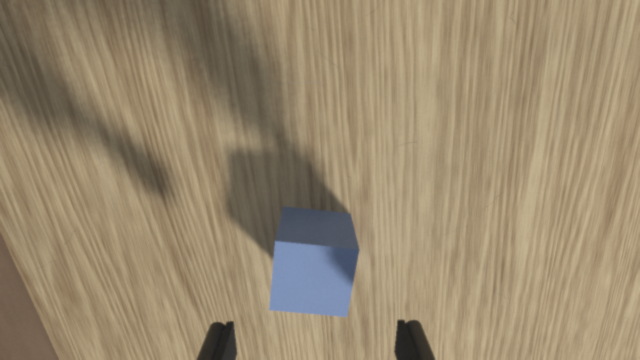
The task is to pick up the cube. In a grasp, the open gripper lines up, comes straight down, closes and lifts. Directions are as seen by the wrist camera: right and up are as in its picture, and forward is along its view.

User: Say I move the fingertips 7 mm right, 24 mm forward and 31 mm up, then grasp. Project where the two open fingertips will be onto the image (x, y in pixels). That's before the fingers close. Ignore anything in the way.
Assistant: (267, 231) and (397, 230)

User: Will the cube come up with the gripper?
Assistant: Yes.

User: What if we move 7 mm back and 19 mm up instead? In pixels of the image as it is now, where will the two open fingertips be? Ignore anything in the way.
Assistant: (230, 286) and (400, 285)

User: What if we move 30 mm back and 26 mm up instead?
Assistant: (203, 287) and (424, 285)

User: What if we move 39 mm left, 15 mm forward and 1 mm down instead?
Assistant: (142, 319) and (282, 318)

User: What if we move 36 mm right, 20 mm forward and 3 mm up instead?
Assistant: (341, 304) and (475, 303)

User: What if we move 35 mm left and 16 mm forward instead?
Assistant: (154, 316) and (293, 315)

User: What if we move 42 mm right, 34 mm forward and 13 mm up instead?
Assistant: (351, 270) and (471, 269)

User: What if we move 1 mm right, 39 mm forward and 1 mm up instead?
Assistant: (260, 292) and (377, 291)
